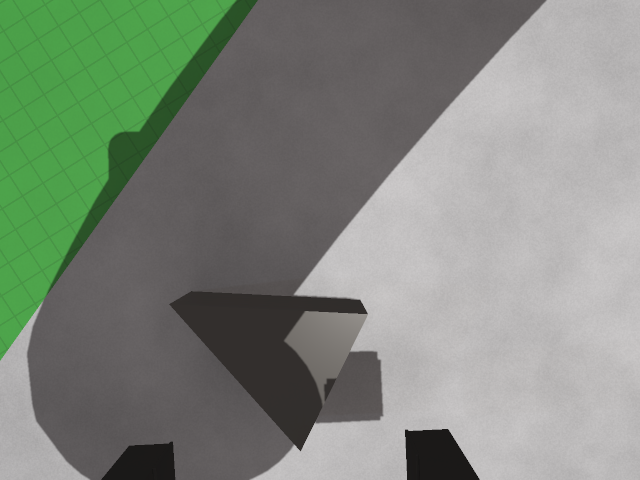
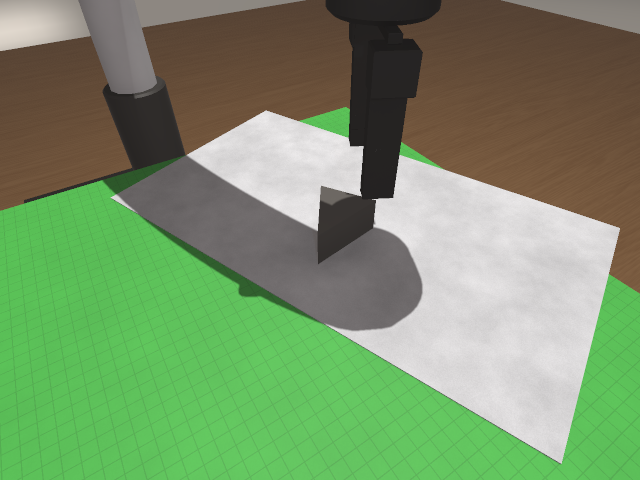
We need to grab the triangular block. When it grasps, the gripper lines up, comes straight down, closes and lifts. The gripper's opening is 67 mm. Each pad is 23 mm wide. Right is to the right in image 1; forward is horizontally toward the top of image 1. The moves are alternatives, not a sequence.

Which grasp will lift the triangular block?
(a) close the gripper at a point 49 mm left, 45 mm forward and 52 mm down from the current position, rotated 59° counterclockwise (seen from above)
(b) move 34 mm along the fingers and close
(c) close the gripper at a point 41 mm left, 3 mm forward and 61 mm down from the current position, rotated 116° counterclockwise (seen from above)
(a)
